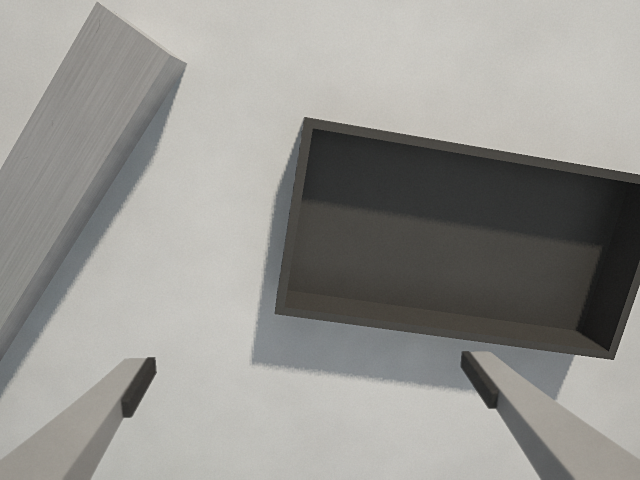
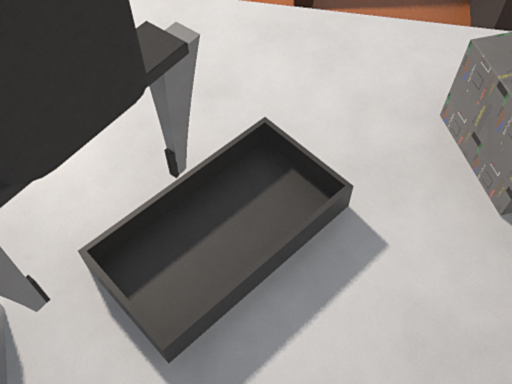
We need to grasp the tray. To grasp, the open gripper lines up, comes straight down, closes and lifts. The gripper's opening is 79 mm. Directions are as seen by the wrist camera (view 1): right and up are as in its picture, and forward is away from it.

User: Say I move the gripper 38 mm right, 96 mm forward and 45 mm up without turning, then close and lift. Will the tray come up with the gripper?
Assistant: No.

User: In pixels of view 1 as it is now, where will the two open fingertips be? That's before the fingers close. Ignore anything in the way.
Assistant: [311, 210] and [480, 209]

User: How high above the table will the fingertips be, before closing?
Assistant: 13 mm
